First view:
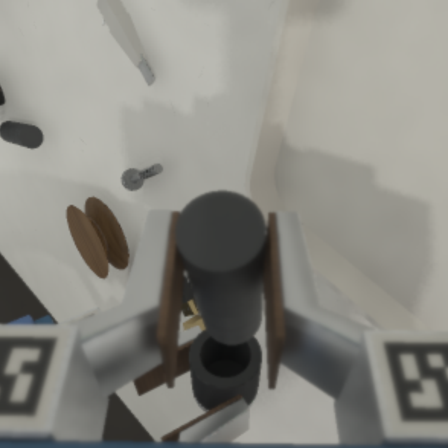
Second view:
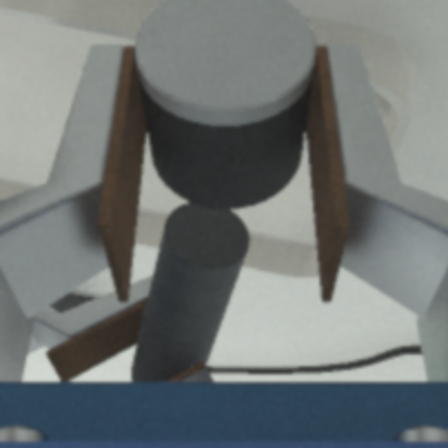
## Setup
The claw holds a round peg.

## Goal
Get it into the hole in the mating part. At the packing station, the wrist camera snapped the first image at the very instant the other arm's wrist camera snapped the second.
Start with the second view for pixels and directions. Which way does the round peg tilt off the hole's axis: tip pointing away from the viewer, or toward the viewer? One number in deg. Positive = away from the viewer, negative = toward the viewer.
+11
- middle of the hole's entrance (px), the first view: (225, 354)
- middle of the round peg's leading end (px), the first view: (232, 315)
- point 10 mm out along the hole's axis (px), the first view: (225, 338)
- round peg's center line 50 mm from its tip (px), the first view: (220, 234)
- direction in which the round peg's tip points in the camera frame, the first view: [0.05, 0.41, 0.91]
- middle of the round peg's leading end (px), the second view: (207, 233)
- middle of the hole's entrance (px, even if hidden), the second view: (226, 146)
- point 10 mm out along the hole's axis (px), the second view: (227, 180)
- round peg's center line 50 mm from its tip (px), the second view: (167, 369)
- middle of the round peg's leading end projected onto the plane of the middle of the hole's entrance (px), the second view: (202, 146)
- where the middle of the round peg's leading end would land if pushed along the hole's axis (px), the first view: (231, 363)
